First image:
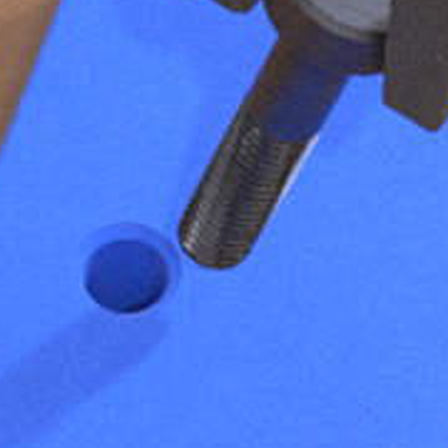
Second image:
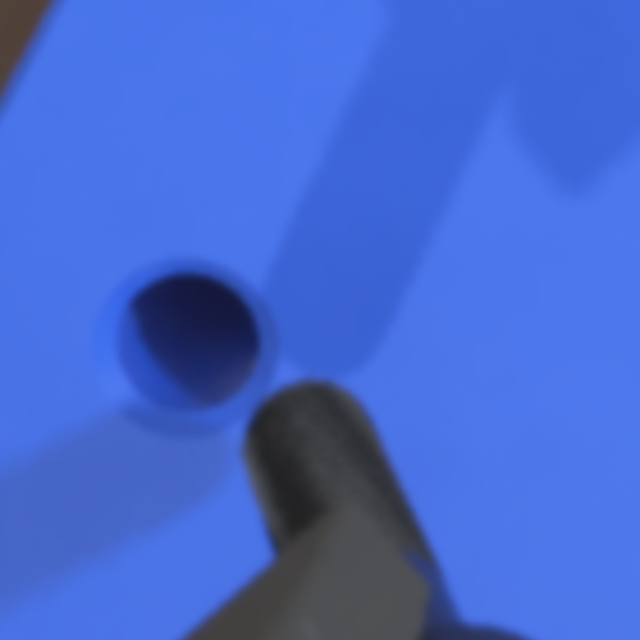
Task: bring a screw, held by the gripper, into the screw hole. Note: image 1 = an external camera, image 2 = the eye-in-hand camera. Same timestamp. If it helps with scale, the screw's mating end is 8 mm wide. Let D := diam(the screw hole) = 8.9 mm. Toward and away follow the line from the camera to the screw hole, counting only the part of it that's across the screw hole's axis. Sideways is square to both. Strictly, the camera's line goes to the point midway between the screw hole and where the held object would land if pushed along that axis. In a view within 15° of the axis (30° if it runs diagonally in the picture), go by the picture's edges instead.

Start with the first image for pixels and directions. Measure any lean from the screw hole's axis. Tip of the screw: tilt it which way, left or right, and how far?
15° to the right
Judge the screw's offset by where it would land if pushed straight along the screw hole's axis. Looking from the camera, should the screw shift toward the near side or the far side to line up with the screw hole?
Far side
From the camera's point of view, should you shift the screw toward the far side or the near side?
The far side
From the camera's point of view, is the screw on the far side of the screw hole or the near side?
The near side
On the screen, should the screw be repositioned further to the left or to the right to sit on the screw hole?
It should be repositioned further to the left.
